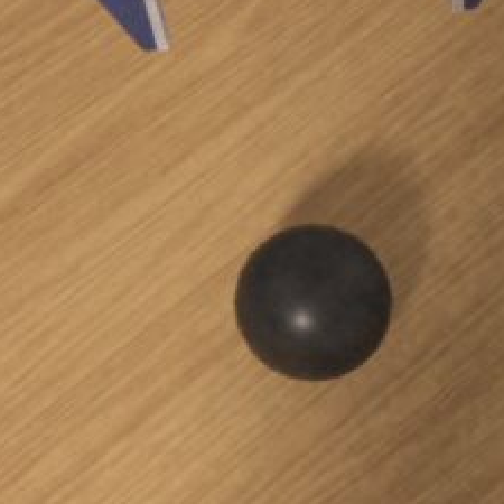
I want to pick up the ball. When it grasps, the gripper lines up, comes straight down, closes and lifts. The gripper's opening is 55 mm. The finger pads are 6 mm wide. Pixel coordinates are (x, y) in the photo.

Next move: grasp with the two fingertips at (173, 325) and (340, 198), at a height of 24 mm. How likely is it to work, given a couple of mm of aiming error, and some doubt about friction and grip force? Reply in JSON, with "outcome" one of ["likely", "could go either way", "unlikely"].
{"outcome": "unlikely"}
